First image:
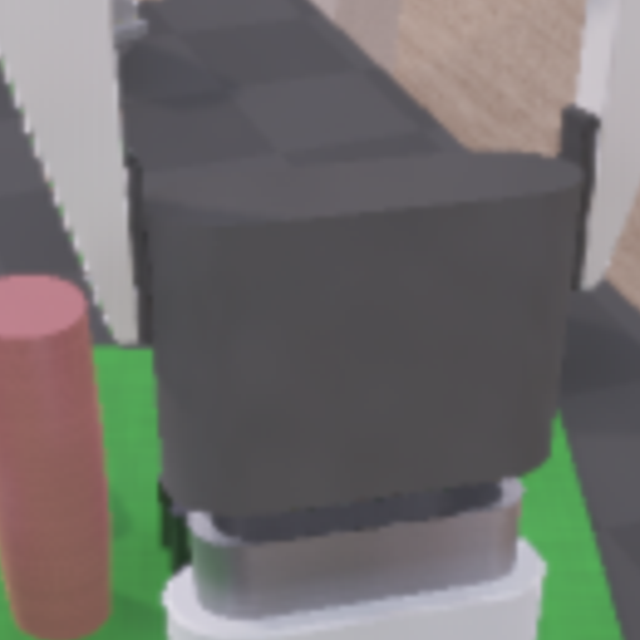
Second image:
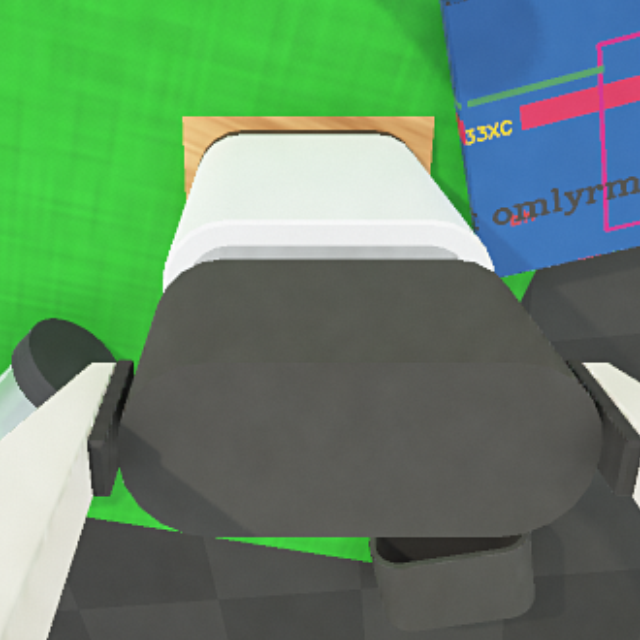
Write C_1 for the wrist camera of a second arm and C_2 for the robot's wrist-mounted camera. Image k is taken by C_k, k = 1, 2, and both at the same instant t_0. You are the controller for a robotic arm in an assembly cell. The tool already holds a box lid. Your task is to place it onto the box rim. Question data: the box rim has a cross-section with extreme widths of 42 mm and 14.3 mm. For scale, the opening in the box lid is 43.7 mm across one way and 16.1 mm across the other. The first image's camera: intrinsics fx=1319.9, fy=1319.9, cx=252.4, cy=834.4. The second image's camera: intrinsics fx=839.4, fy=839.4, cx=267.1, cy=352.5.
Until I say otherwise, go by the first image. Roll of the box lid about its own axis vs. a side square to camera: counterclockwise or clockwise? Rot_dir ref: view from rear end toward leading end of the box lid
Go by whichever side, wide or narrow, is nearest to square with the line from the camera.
counterclockwise
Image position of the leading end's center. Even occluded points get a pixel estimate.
[358, 464]
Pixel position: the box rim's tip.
[357, 502]
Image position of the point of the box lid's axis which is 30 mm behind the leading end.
[363, 195]
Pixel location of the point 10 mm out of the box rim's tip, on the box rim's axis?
[359, 423]
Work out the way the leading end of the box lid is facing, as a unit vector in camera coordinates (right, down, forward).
[0.03, 0.77, 0.64]
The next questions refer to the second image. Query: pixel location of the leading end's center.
[335, 330]
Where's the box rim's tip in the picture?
[333, 317]
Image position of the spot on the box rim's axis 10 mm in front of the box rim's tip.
[338, 347]
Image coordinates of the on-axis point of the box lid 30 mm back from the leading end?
[357, 449]
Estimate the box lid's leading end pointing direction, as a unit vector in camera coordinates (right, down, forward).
[0.00, -0.42, 0.91]
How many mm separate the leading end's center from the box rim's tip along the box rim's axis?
4.9 mm
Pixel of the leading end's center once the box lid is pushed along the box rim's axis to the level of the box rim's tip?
[333, 316]
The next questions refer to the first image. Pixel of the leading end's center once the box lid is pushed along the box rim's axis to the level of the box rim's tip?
[357, 502]
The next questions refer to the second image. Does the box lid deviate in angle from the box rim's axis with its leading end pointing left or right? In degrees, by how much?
0 degrees
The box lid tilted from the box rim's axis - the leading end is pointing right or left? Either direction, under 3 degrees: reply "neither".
neither
